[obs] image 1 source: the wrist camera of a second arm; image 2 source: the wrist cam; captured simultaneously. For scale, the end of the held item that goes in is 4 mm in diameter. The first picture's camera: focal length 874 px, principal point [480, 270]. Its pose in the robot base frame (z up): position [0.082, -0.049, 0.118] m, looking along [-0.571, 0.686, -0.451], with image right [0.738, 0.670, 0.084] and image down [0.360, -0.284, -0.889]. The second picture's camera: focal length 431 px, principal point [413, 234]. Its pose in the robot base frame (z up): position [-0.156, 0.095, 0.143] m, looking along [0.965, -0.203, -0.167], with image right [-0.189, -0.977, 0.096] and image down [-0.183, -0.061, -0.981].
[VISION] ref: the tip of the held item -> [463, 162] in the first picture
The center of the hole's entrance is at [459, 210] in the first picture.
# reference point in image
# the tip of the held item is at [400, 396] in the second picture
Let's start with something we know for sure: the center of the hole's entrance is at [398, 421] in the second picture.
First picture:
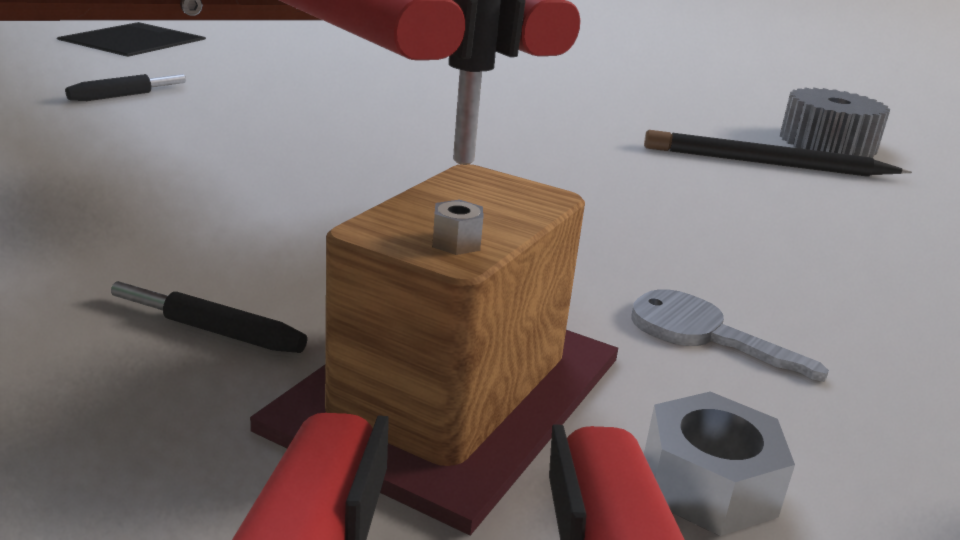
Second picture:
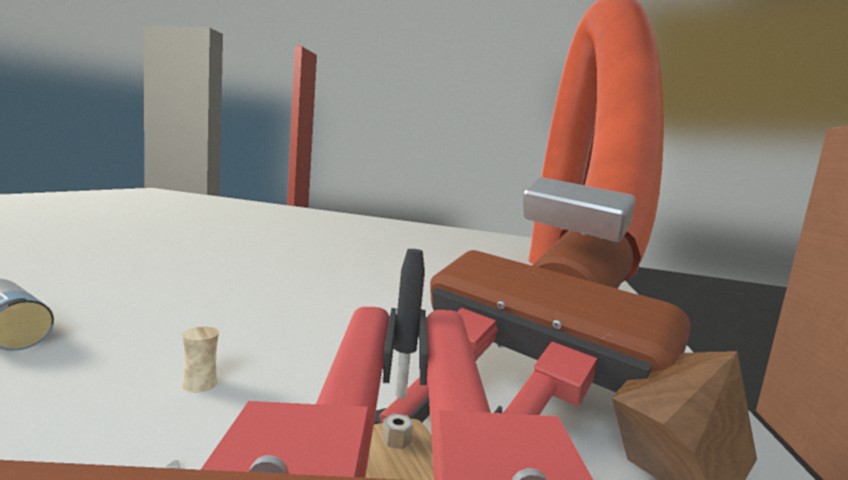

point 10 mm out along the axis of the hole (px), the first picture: [463, 160]
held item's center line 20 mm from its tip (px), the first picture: [472, 54]
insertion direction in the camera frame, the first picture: [-0.08, 0.89, 0.45]
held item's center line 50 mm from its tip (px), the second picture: [414, 257]
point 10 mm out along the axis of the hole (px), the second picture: [401, 395]
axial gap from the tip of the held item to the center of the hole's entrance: 0.97 cm
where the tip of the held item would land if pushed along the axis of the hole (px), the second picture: [398, 421]
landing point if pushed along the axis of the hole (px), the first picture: [459, 210]

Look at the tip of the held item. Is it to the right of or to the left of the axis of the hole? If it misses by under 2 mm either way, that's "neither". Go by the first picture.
neither
